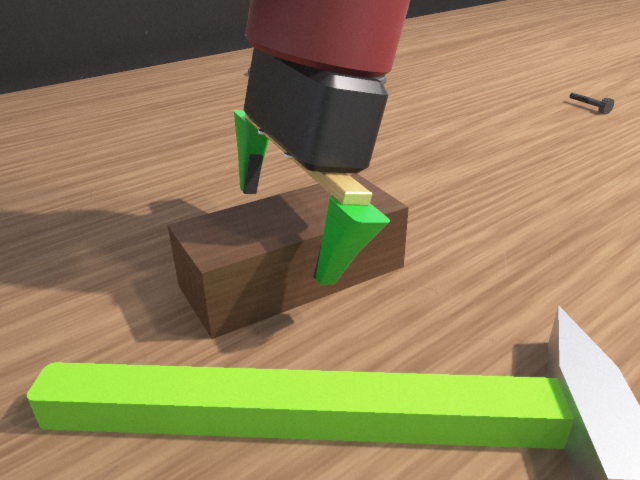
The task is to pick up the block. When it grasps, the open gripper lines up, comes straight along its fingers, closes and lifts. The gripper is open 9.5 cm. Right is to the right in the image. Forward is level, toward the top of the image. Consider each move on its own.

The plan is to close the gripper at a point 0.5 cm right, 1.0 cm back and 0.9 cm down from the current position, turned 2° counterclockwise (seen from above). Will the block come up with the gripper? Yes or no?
Yes

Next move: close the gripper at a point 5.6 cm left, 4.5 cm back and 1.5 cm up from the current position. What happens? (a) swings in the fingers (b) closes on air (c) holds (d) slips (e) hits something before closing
b

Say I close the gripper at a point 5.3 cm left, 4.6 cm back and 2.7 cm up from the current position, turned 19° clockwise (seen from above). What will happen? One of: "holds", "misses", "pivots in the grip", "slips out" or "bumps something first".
misses

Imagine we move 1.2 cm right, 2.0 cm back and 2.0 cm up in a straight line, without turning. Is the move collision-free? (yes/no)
yes

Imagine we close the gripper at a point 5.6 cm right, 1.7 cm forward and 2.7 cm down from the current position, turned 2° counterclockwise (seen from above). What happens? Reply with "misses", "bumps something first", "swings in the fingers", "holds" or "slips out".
bumps something first

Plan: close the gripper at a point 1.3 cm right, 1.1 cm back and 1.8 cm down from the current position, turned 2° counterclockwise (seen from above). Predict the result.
It's held firmly, and lifts cleanly.

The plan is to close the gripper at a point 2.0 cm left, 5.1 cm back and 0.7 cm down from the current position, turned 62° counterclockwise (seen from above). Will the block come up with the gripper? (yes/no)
no

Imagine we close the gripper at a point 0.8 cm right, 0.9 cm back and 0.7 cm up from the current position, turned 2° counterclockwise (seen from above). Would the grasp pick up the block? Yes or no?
Yes

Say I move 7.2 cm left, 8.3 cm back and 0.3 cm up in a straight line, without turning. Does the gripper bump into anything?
No.

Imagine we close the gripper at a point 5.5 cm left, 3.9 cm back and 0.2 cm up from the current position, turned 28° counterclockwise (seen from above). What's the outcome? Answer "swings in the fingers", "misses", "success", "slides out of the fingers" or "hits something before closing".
slides out of the fingers

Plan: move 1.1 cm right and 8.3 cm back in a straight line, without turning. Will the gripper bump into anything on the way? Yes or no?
Yes
